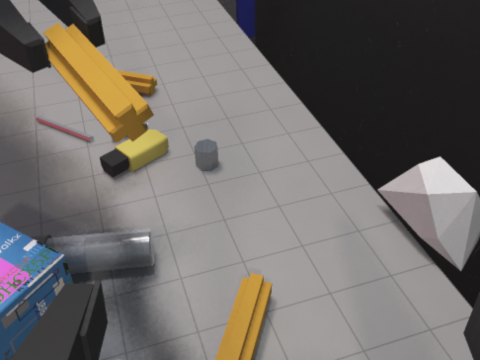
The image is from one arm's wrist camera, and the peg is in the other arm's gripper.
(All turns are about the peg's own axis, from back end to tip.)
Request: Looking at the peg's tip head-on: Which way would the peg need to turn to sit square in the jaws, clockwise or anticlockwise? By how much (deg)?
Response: Clockwise, 17°
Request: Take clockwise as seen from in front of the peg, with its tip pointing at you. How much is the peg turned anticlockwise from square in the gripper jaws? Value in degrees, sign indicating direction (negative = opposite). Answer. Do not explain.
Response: 17
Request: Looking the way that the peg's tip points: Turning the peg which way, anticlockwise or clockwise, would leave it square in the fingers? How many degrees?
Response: Anticlockwise, 17°
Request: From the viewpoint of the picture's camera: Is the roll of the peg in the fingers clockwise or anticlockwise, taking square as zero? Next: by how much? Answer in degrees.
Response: Anticlockwise, 17°
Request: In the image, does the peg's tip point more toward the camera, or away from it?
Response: Toward
